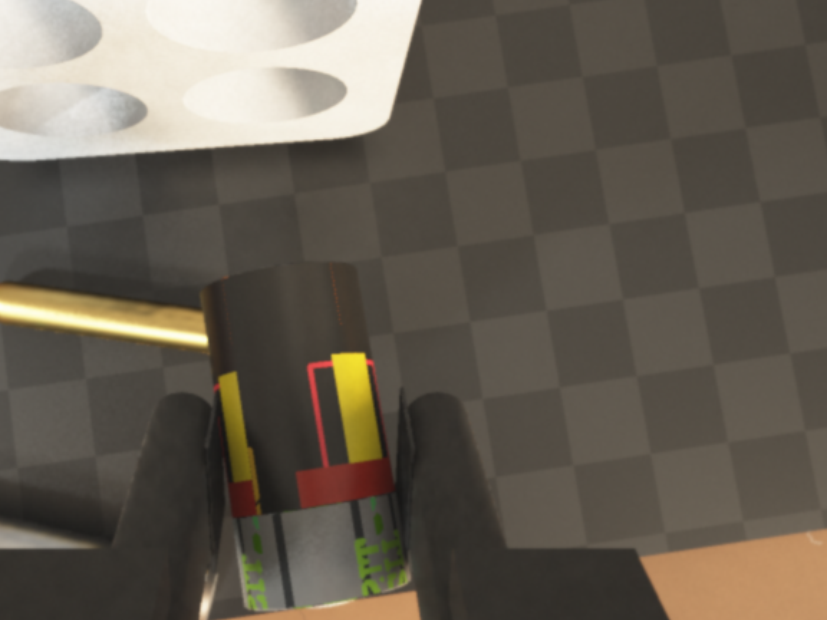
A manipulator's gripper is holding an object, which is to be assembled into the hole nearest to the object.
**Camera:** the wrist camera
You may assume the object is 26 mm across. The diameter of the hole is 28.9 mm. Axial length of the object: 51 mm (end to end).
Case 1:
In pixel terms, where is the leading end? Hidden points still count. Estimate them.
[278, 281]
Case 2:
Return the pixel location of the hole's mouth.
[265, 97]
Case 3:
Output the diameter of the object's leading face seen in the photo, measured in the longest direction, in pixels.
159
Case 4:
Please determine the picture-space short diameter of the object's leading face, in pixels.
33
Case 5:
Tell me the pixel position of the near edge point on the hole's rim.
[263, 67]
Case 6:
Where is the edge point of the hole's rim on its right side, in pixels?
[347, 92]
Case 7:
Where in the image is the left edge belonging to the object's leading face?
[200, 293]
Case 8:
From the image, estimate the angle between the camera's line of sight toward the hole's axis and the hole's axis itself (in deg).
71
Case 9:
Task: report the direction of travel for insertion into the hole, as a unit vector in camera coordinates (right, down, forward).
[-0.07, -0.99, 0.09]
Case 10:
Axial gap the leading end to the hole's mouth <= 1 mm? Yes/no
No
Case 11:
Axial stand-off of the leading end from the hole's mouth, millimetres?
34 mm
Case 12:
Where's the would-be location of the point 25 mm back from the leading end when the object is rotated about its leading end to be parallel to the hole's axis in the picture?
[289, 434]
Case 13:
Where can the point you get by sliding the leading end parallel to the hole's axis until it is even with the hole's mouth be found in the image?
[264, 82]
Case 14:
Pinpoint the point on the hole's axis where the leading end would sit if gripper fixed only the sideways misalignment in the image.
[279, 287]
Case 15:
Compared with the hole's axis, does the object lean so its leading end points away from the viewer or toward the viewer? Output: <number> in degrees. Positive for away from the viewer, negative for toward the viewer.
4
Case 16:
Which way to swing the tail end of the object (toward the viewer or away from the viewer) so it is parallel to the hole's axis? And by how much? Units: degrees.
4° away
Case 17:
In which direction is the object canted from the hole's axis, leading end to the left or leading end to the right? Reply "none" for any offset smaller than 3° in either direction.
Left
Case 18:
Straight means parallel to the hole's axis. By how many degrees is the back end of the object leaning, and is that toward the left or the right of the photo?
5°, toward the right.
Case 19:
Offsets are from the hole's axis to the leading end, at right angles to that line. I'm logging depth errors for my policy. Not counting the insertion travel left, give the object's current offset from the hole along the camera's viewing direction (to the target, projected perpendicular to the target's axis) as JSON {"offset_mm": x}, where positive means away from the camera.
{"offset_mm": -8}
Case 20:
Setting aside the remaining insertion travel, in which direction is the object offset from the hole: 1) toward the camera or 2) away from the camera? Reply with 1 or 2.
1
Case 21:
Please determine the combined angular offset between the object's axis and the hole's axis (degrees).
7
